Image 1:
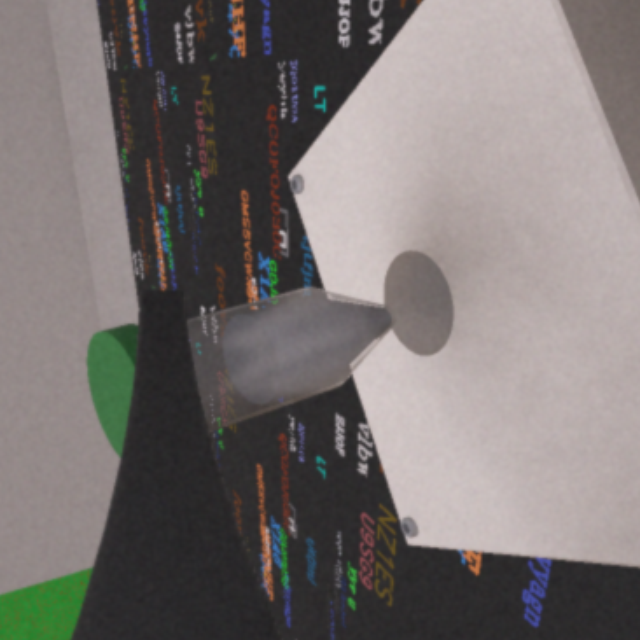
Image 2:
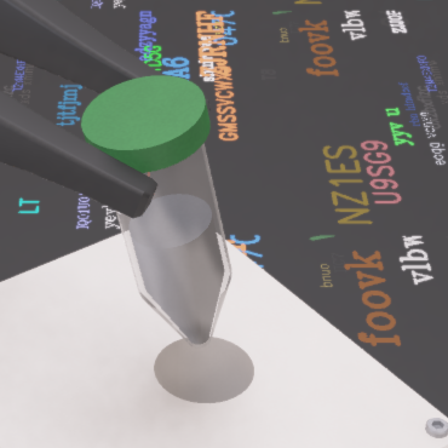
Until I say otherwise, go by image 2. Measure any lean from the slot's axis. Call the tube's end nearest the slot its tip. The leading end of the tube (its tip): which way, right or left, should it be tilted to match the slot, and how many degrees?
Left, 12°
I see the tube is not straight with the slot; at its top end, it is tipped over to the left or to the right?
It is tipped to the left.
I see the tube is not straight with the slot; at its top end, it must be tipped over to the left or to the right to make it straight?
It must be tipped to the right.
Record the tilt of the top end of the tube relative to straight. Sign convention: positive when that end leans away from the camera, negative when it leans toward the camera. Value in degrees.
-4°
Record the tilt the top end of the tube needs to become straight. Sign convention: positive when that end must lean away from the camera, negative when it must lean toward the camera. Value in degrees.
4°
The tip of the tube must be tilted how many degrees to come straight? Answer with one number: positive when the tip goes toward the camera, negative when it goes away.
+4°
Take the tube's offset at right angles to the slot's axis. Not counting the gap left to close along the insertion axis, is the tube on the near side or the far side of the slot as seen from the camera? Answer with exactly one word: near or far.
far
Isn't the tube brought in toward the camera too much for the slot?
No
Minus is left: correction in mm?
1 mm
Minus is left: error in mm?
-1 mm
